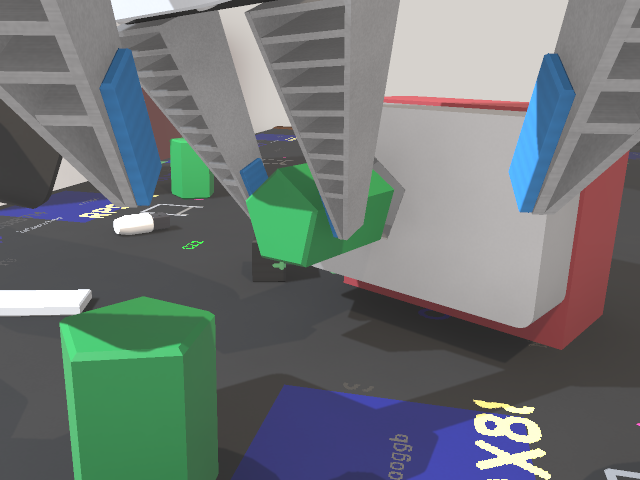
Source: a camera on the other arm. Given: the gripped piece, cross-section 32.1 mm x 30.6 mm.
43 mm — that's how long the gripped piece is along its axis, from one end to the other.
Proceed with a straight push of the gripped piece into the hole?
No. Turn the gripped piece 3 degrees clockwise, as seen from its tail end. Then push it straight in.
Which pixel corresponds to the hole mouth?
(366, 197)
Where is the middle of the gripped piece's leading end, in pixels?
(360, 199)
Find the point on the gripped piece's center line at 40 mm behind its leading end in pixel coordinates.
(284, 220)
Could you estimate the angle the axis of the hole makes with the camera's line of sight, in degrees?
38 degrees
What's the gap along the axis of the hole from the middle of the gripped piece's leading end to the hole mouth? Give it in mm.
3.9 mm
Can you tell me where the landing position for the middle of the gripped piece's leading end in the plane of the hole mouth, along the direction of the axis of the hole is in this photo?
(366, 197)
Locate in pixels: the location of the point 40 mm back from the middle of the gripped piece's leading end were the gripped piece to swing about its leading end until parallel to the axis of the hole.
(283, 216)
